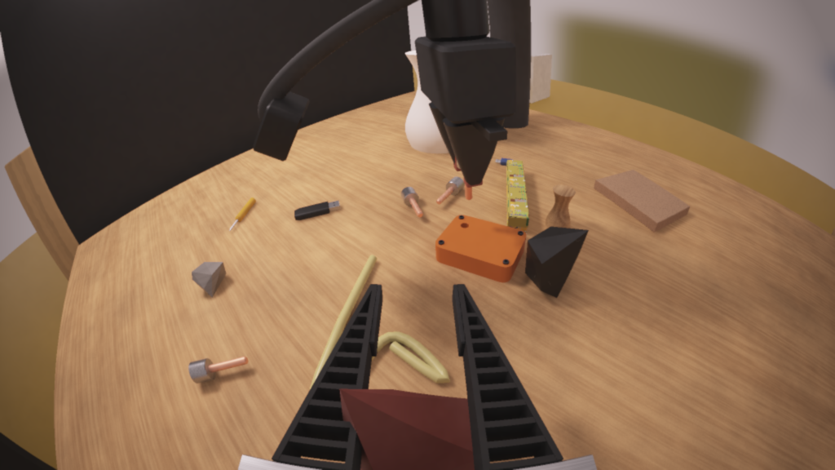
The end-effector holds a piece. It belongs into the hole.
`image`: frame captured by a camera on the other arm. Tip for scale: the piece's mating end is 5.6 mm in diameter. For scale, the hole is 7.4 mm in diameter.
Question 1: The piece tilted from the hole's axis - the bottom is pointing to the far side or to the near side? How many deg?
Hard to tell from this view: somewhere between 2° to the near side and 35° to the far side. A closer look or another angle would help.
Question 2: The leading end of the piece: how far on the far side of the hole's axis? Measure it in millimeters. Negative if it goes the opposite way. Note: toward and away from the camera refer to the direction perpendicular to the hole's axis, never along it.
-0.3
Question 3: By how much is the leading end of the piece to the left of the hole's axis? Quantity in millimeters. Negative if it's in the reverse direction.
-3.2
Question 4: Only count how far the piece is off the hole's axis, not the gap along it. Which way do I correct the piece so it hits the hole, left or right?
left
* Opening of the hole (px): [464, 225]
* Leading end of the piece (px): [468, 198]
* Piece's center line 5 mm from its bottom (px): [468, 193]
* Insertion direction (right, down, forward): [0.08, 0.79, 0.61]
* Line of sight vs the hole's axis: 54°
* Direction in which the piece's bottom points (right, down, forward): [0.12, 0.76, 0.63]
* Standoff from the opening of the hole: 26.8 mm
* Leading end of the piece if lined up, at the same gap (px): [465, 198]
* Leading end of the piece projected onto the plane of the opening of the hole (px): [468, 225]
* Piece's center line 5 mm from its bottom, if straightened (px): [469, 193]
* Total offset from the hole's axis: 3.2 mm
